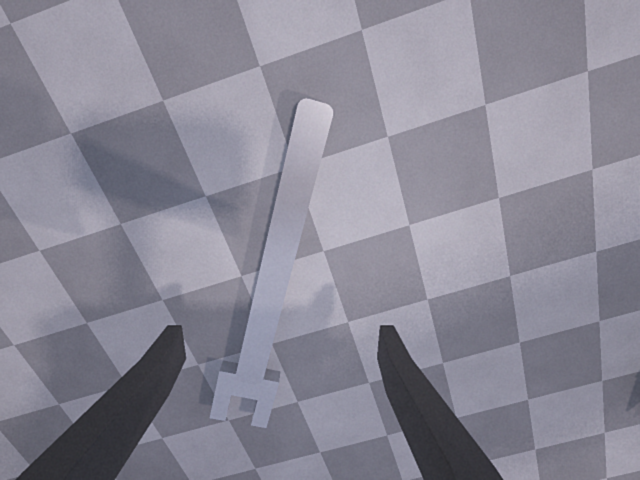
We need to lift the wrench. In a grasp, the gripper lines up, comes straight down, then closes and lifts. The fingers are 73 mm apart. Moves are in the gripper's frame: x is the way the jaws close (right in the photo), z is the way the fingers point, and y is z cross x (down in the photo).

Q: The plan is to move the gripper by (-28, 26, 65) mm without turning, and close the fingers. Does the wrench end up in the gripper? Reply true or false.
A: true

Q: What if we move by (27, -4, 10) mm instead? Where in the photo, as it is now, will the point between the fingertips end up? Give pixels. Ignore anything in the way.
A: (351, 318)

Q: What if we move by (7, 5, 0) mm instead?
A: (301, 353)

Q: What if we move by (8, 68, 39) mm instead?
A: (304, 402)

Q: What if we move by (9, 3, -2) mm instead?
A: (306, 353)
